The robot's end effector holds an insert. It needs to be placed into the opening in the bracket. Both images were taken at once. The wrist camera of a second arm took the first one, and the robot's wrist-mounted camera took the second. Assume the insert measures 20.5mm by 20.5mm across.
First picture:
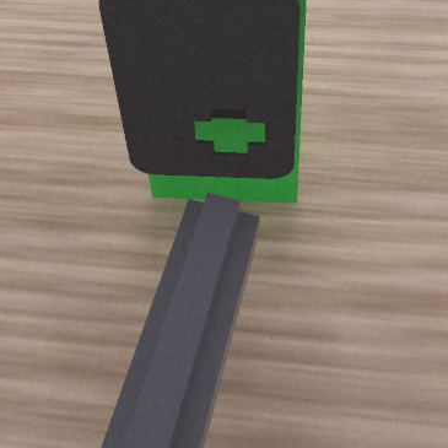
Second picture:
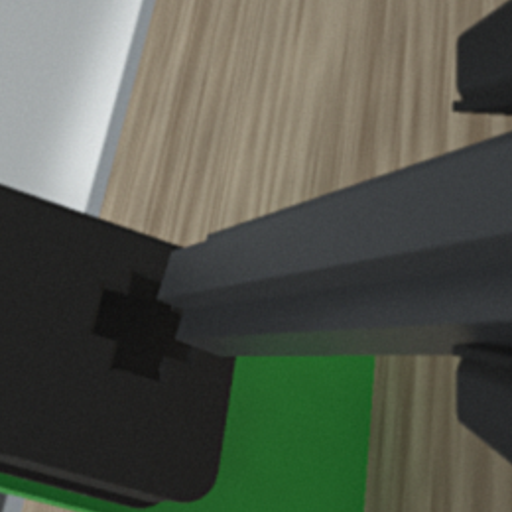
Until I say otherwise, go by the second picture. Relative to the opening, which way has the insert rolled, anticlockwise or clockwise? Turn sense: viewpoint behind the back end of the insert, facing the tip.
clockwise

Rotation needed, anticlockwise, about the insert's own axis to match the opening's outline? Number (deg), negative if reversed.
2

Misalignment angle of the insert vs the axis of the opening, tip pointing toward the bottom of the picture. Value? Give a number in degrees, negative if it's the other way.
-12

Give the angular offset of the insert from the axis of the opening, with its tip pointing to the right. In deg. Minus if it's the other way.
0
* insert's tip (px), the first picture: [224, 216]
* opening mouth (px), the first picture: [229, 135]
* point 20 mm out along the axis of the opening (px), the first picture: [225, 190]
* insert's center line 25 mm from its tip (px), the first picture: [198, 300]
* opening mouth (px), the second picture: [147, 324]
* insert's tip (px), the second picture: [213, 294]
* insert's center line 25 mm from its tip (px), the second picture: [279, 283]
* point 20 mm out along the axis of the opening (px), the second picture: [184, 298]
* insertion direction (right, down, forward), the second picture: [-0.34, 0.37, 0.87]
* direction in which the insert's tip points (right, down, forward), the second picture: [-0.33, 0.18, 0.93]
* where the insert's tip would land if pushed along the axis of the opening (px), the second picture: [161, 328]
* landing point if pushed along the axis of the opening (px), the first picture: [230, 142]

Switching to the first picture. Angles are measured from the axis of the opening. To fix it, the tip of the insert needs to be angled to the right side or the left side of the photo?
It needs to be angled to the left side.

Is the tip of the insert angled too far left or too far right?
Too far right

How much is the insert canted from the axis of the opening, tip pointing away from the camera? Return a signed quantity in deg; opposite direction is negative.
-3

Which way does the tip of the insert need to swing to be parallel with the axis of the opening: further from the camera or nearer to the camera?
further

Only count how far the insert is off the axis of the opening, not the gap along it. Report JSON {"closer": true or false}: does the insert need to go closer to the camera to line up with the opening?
{"closer": true}

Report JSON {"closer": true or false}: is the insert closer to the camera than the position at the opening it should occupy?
{"closer": false}
